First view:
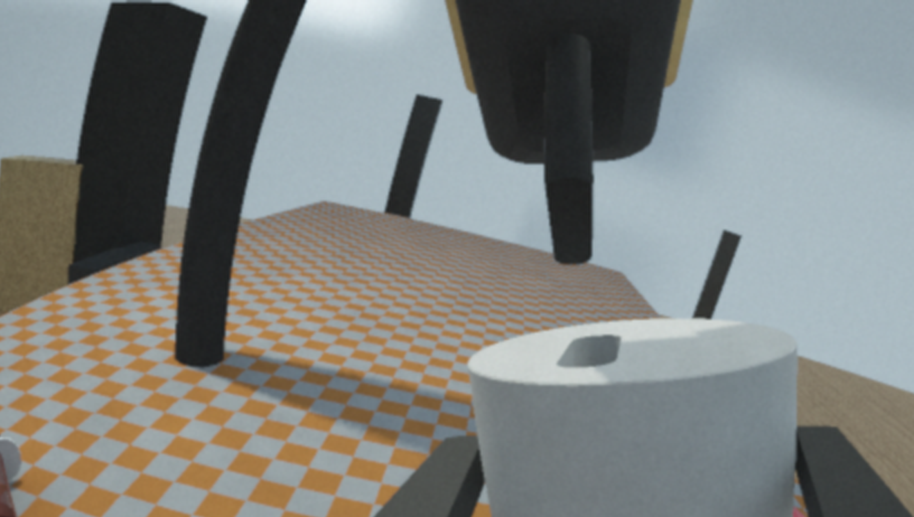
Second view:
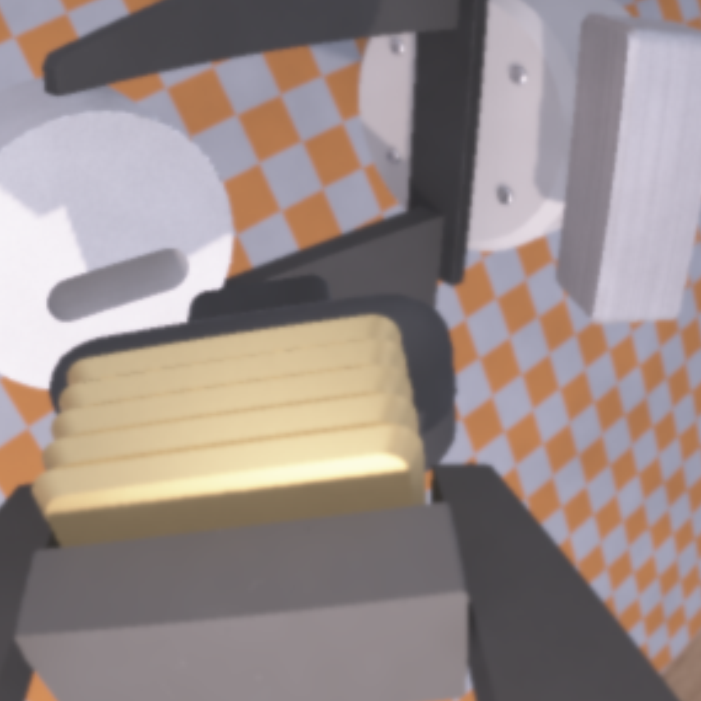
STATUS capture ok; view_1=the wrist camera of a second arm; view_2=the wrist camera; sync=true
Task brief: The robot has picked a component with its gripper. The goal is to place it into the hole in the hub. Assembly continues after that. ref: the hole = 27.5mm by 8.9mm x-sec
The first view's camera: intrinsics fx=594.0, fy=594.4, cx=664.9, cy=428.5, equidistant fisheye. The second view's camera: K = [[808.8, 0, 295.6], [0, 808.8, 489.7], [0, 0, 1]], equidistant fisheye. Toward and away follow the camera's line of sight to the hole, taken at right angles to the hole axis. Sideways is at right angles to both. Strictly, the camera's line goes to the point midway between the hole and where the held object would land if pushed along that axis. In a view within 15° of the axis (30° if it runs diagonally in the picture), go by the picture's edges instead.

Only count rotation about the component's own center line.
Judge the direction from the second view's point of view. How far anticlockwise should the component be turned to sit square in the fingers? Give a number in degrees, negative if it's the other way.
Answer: -7
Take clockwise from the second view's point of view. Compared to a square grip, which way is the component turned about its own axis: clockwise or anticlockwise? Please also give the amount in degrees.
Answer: 7° anticlockwise
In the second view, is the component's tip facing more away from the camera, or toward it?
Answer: away
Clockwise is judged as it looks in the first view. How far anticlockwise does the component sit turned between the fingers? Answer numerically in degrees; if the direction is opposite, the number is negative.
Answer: -7
